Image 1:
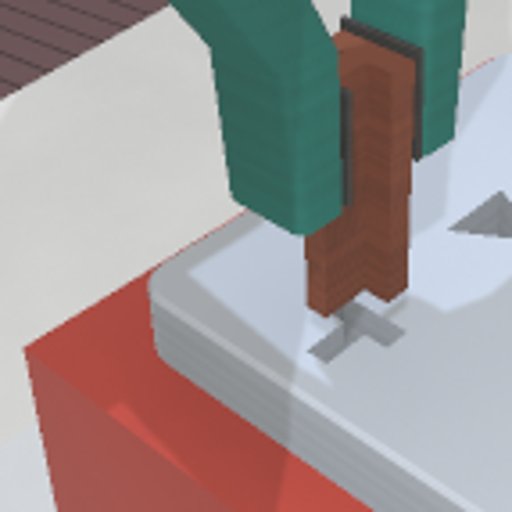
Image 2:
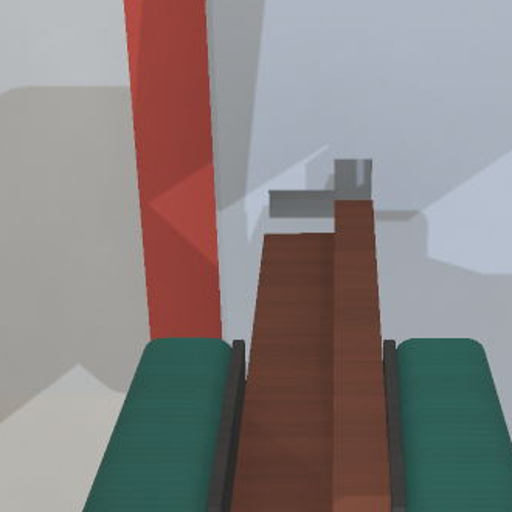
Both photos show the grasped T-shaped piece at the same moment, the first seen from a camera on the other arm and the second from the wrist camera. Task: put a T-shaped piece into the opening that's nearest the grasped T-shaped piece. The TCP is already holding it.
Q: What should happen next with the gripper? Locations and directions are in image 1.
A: It's lined up and straight, so push it straight in.
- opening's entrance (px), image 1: (346, 334)
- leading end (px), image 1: (346, 291)
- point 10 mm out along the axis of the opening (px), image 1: (346, 286)
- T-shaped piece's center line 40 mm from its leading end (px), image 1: (345, 66)
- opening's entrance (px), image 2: (320, 203)
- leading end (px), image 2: (318, 246)
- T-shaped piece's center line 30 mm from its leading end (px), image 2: (312, 450)
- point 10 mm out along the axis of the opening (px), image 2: (318, 251)
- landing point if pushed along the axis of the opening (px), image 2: (320, 204)
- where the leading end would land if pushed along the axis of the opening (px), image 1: (346, 334)
